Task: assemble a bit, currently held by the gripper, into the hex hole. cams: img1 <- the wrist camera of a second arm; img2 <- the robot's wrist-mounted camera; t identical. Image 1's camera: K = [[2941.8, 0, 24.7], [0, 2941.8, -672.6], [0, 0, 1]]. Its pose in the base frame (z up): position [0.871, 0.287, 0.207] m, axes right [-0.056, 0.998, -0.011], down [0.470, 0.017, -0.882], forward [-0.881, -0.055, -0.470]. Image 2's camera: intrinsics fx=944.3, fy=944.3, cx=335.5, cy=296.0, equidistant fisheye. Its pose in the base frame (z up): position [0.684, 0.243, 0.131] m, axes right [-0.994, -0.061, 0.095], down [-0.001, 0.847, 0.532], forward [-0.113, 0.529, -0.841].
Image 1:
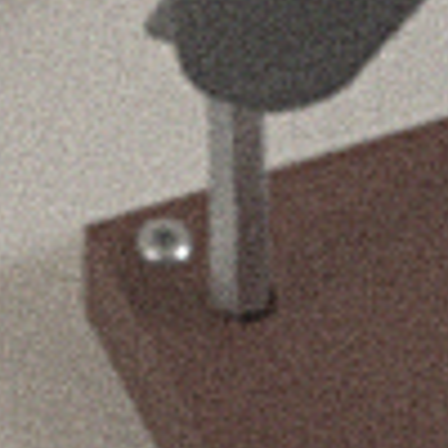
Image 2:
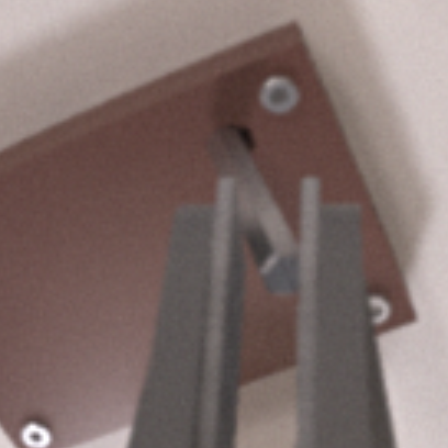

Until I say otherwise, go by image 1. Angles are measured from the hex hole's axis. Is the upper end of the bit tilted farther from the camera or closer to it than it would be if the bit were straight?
farther
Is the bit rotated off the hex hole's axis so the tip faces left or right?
Right
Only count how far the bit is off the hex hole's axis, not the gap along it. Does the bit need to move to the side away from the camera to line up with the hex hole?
Yes
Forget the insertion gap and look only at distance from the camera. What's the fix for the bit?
Move it away from the camera.
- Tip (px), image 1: (241, 299)
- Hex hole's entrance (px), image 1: (247, 300)
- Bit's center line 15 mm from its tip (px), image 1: (237, 149)
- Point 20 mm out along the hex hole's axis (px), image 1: (253, 127)
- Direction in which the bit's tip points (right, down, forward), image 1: [0.04, 0.95, 0.31]
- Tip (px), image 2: (223, 144)
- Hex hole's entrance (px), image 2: (236, 142)
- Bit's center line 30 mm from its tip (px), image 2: (269, 241)
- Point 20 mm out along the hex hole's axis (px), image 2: (236, 208)
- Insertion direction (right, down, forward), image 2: [-0.09, -0.53, 0.84]
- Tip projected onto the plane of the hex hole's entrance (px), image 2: (223, 138)
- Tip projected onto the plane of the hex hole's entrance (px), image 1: (240, 314)
